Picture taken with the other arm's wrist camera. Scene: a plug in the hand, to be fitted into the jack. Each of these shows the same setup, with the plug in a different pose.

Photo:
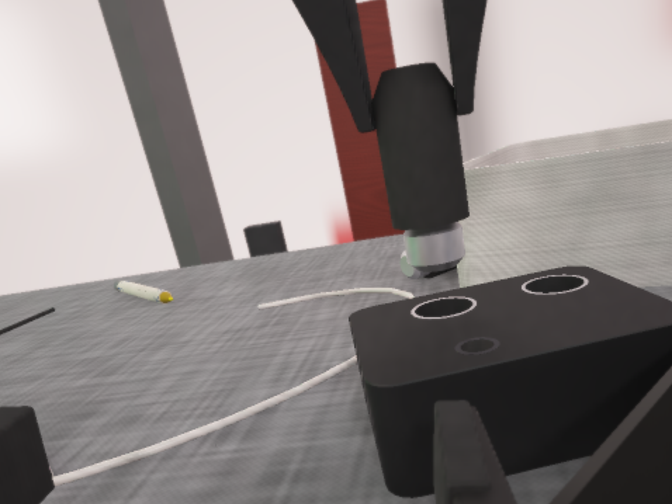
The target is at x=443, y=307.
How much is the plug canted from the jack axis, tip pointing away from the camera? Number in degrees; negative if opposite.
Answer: 0
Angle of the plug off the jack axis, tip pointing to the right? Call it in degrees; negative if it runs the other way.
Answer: 0
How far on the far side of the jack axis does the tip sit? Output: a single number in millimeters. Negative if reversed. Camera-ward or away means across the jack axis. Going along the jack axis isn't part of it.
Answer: 0
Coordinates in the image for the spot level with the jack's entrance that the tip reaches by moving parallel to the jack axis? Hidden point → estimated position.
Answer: x=443, y=307

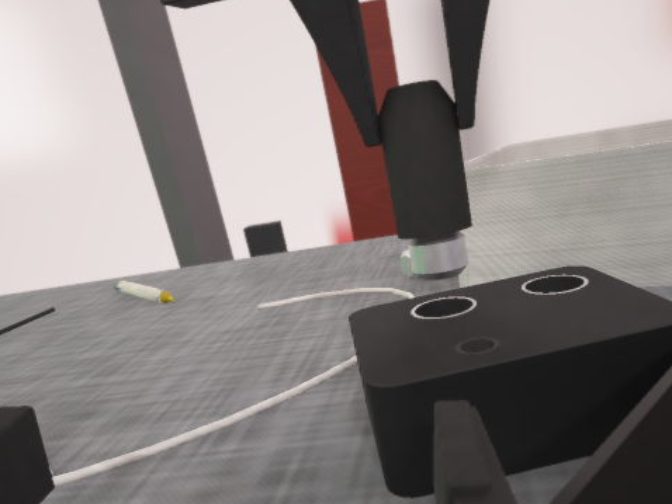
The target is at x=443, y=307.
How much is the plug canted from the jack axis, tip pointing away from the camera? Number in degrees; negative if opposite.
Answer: -3
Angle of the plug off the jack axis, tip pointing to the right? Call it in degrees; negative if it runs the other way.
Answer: +1
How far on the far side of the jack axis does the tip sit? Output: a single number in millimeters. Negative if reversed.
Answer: +4
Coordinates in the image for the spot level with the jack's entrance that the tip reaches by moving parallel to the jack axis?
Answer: x=445, y=303

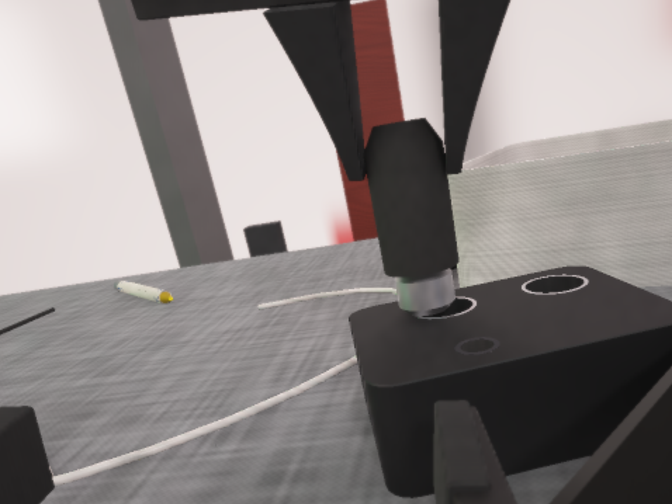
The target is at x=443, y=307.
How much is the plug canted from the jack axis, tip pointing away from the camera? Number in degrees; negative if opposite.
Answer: 0
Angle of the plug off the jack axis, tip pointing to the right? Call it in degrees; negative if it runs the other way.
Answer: 0
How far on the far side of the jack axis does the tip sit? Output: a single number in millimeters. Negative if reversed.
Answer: 0
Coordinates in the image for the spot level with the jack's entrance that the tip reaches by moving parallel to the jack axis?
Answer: x=428, y=309

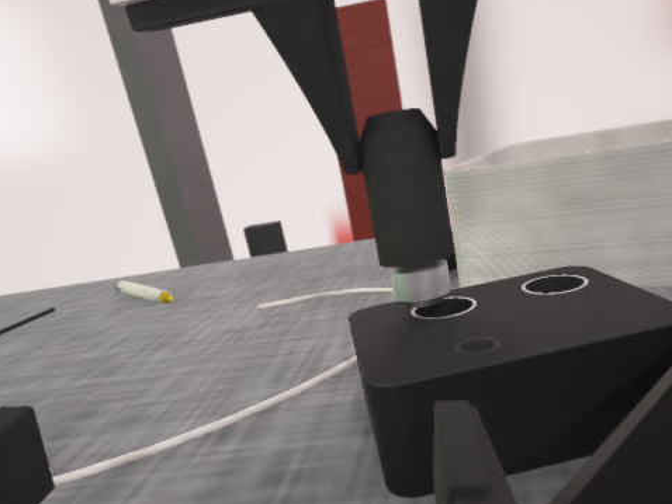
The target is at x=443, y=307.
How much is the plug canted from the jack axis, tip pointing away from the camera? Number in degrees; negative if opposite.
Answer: -2
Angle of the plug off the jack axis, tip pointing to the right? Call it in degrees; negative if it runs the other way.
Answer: 0
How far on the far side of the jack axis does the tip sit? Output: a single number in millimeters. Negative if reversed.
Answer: 0
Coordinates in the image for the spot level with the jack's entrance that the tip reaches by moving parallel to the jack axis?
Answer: x=425, y=310

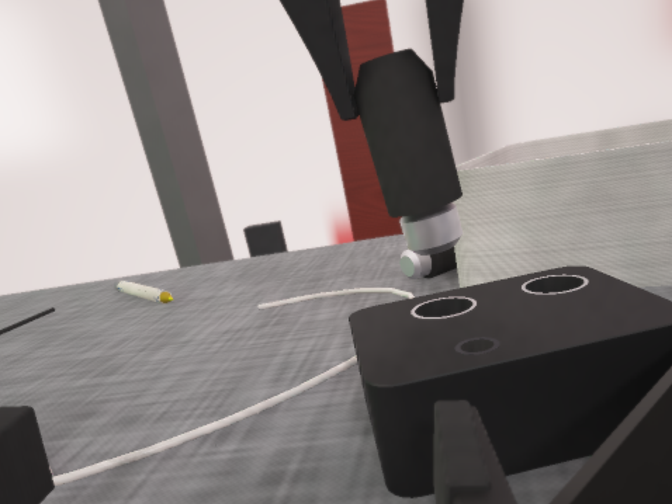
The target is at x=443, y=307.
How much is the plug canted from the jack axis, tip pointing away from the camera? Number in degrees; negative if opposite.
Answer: +3
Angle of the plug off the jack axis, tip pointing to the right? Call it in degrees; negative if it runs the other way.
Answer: +7
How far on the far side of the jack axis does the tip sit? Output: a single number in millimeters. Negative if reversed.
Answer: +5
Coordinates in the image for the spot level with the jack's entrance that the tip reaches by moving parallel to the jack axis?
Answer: x=445, y=302

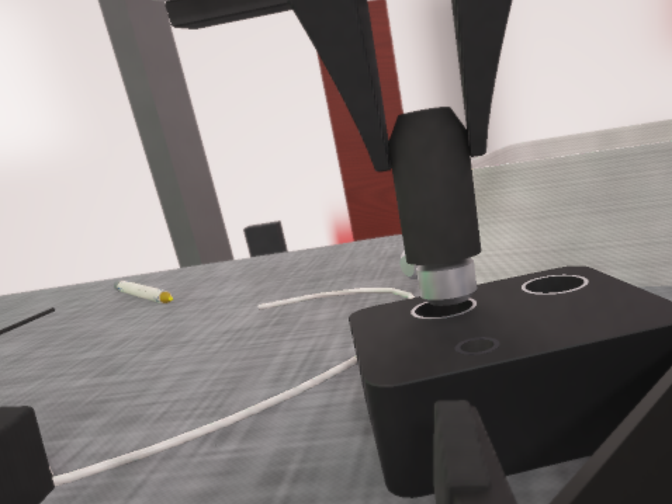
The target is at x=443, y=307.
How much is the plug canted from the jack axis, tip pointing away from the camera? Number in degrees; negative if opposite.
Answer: -3
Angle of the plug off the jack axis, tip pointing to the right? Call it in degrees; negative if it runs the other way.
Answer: 0
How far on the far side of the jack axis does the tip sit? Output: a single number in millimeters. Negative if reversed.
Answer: +1
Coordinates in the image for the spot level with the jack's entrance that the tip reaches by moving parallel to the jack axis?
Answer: x=450, y=305

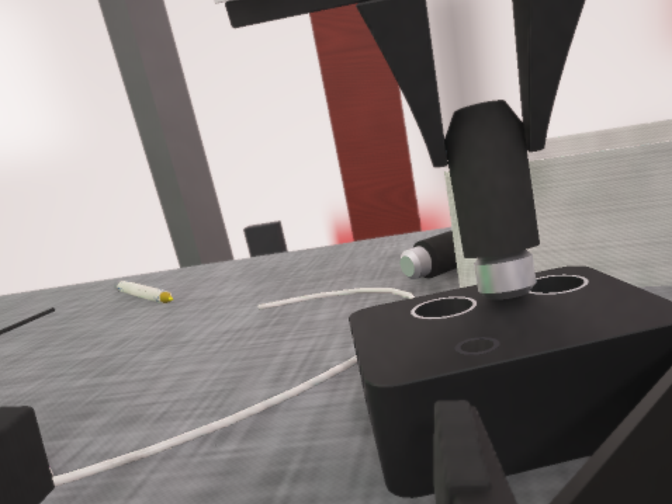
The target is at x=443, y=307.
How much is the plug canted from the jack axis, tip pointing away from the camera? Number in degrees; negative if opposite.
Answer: -7
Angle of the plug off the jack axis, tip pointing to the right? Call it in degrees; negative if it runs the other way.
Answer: +2
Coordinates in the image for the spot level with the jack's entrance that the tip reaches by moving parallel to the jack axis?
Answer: x=508, y=297

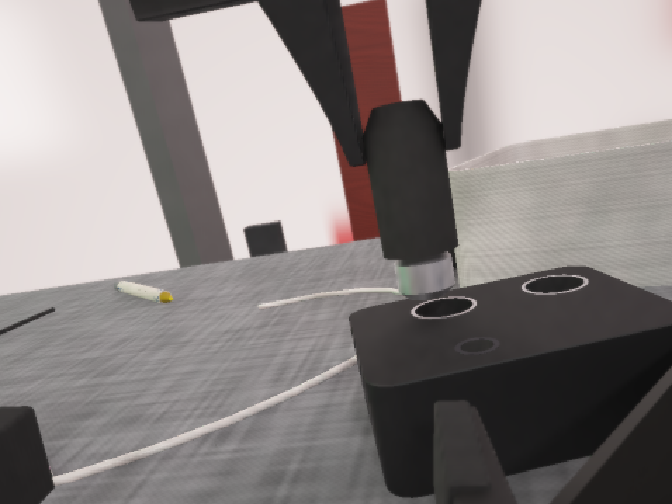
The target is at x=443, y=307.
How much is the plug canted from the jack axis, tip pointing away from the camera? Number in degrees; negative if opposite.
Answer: -2
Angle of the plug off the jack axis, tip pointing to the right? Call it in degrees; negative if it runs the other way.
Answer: 0
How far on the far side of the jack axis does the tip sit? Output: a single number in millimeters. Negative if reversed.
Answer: 0
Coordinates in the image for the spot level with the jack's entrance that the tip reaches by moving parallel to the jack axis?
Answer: x=430, y=309
